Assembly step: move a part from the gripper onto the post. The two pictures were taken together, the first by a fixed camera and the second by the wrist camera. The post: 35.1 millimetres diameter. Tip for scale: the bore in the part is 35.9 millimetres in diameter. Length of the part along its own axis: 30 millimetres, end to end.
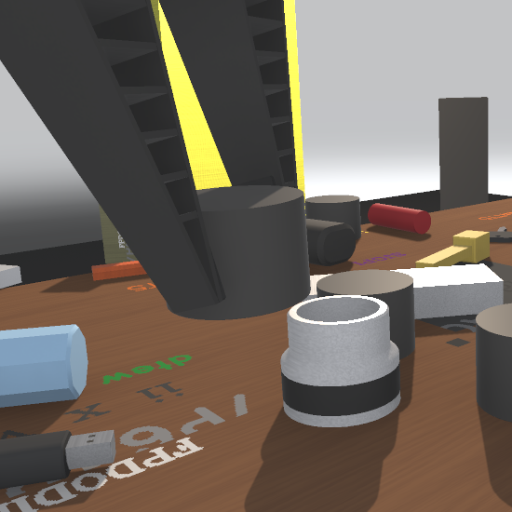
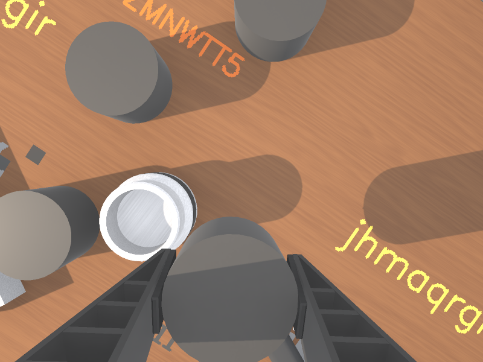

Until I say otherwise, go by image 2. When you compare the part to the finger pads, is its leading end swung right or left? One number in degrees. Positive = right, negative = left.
-1.3
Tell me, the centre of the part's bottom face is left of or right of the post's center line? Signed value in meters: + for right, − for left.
0.0400
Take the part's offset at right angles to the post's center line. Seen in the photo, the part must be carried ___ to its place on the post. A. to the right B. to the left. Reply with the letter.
B
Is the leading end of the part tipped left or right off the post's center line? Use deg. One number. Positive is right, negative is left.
-2.0
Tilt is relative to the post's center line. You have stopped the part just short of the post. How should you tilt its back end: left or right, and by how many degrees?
Left, 2.0°
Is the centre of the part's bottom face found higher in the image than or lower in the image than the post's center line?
lower
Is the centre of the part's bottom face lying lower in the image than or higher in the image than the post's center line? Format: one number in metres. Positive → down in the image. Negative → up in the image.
0.0152
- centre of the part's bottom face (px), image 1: x=240, y=296
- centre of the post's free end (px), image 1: x=338, y=308
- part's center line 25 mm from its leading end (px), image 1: x=232, y=213
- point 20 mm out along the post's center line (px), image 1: x=335, y=252
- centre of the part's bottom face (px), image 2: x=230, y=268
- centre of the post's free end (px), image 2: x=139, y=222
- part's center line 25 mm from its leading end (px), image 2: x=230, y=295
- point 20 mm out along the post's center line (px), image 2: x=122, y=232
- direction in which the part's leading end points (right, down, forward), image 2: [-0.04, -0.05, 1.00]
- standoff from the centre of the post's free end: 0.0155 m
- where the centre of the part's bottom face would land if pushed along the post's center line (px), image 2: x=231, y=256
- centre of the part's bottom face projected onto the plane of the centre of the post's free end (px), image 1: x=244, y=346
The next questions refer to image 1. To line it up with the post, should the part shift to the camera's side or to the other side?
the other side
